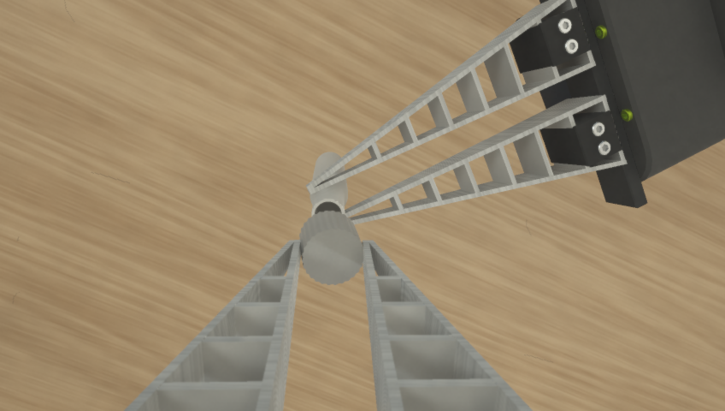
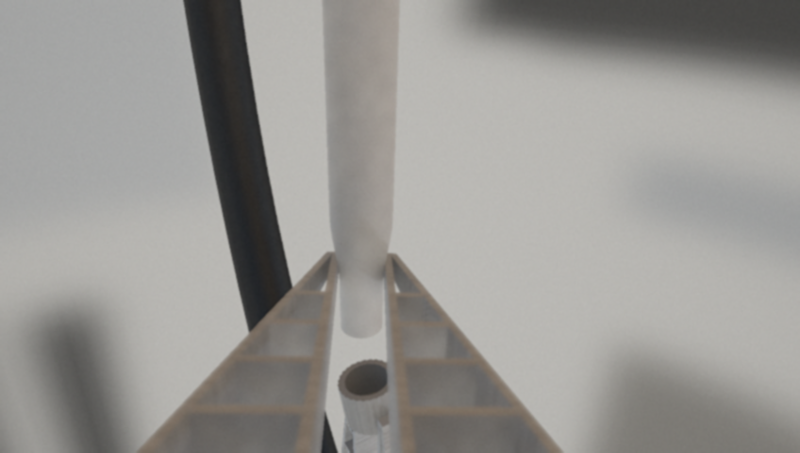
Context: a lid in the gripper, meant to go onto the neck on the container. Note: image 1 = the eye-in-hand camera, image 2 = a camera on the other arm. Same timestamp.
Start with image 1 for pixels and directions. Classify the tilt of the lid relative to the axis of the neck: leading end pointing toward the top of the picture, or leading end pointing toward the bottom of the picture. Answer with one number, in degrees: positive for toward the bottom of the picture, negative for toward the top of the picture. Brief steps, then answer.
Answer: Leading end at (328, 237)
10 mm back along its center line: (332, 251)
If it were straight, that would be at (328, 247)
The difference has a component of 4.2 px toward the bottom of the picture
At about 3.29 px/mm, that's 4.2 / 3.29 = 1.3 mm
Its tail end leans asin(1.3 / 10) = 7° that way, so its leading end points toward the top of the picture
Answer: -7
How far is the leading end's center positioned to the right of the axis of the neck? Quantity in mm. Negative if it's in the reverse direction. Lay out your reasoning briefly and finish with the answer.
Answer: Leading end at (328, 237), neck at (328, 214)
Gap along the axis ≈ 21.5 mm
Pushed straight on, it lands at (328, 219)
Its miss has a component of 0.5 px right
Scale that way ≈ 2.89 px/mm
Offset = 0.5 / 2.89 = 0.2 mm
Answer: 0.2
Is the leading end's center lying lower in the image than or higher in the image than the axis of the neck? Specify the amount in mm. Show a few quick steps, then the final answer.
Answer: Leading end at (328, 237), neck at (328, 214)
Gap along the axis ≈ 21.5 mm
Pushed straight on, it lands at (328, 219)
Its miss has a component of 4.6 px toward the bottom of the picture
Scale that way ≈ 2.79 px/mm
Offset = 4.6 / 2.79 = 1.6 mm
Answer: 1.6 mm lower
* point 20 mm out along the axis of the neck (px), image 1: (327, 230)
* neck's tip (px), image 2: (361, 325)
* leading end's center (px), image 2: (366, 379)
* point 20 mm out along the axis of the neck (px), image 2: (361, 376)
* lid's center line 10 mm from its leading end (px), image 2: (372, 403)
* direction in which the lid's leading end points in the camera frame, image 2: [-0.13, -0.87, -0.47]
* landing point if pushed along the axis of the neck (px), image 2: (367, 323)
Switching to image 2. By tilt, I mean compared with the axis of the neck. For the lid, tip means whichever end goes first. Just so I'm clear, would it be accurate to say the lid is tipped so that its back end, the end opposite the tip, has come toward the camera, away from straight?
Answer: Yes
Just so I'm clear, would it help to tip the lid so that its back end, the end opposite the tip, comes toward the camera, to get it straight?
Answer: No
